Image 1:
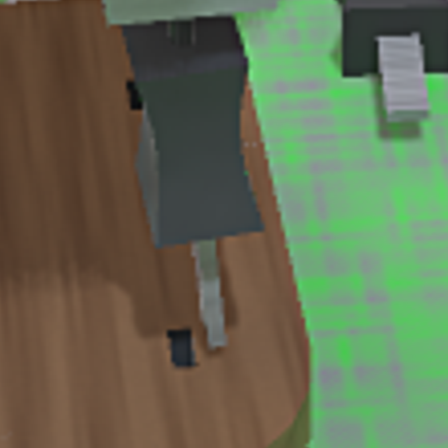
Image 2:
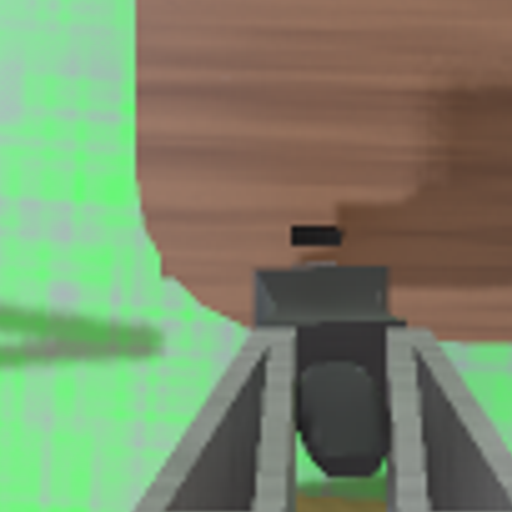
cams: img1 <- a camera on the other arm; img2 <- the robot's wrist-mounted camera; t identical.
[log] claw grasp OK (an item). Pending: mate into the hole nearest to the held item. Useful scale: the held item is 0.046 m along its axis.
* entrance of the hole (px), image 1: (181, 348)
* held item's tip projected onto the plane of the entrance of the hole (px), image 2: (312, 262)
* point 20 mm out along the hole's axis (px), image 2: (319, 315)
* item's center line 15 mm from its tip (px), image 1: (196, 174)
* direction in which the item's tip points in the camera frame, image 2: [-0.07, -0.33, 0.94]

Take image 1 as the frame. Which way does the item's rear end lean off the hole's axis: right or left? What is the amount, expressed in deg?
left, 3.0 degrees

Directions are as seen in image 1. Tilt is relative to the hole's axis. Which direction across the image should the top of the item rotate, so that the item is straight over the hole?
Right
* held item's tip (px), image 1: (213, 331)
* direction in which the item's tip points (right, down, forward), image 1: [0.10, 0.81, 0.58]
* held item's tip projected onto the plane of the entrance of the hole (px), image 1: (214, 347)
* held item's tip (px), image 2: (312, 268)

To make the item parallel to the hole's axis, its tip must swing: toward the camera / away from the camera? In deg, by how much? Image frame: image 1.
away, 2.4 degrees

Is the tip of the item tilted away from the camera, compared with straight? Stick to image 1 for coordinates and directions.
No
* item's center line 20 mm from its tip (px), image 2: (326, 340)
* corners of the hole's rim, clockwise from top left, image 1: (166, 330), (190, 327), (197, 367), (173, 369)

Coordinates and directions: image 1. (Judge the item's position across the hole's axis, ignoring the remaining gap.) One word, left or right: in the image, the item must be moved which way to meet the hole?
left

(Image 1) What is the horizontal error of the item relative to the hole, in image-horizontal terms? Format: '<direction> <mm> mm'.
right 2.6 mm
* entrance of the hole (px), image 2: (316, 236)

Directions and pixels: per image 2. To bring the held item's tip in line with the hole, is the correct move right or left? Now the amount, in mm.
right, 0.4 mm

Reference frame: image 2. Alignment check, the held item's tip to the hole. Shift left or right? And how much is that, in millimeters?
right, 0.4 mm
